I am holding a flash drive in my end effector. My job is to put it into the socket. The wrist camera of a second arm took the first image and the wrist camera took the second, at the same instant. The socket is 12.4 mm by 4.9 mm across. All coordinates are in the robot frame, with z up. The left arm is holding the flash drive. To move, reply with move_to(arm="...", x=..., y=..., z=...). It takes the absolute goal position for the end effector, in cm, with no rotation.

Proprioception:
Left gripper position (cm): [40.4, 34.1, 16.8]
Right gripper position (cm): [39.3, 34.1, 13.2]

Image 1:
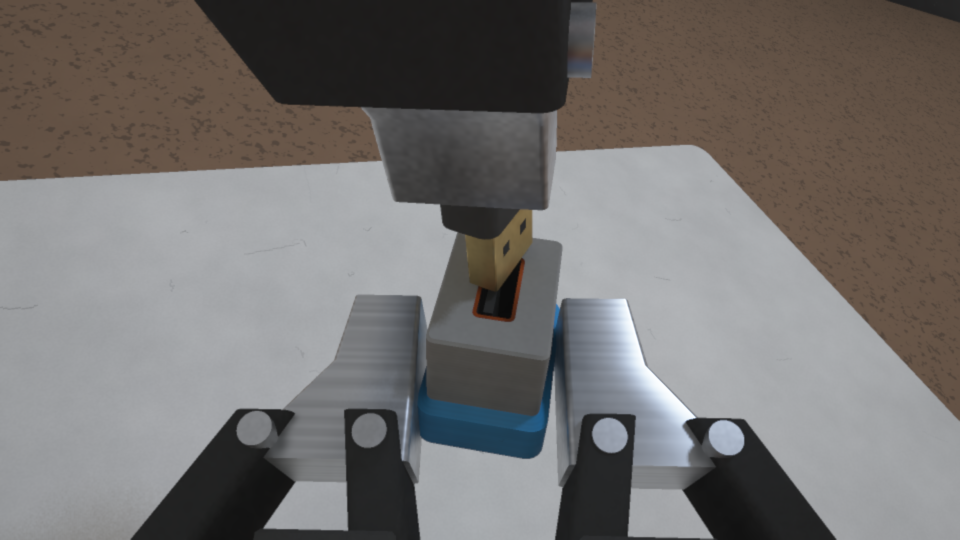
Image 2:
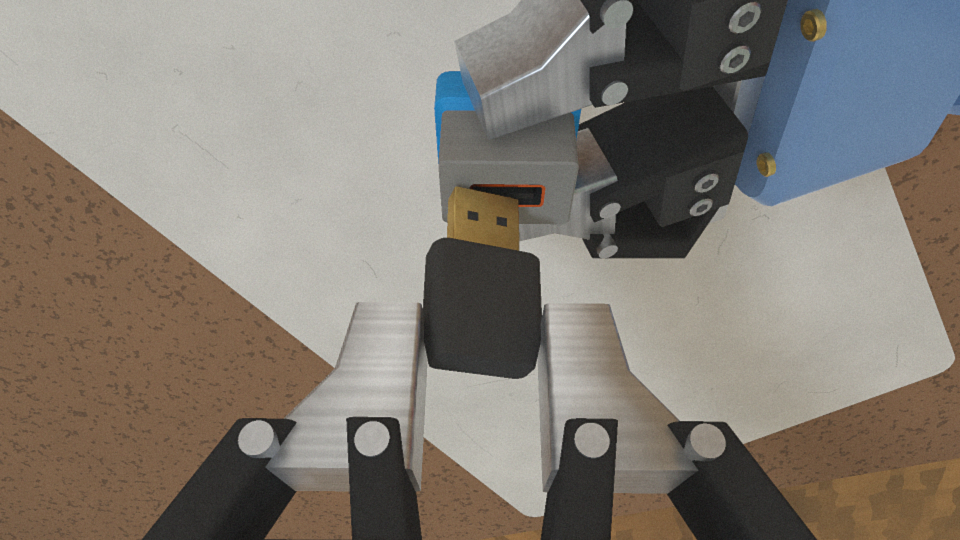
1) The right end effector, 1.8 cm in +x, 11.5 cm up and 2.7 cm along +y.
move_to(arm="right", x=41.1, y=36.8, z=24.7)
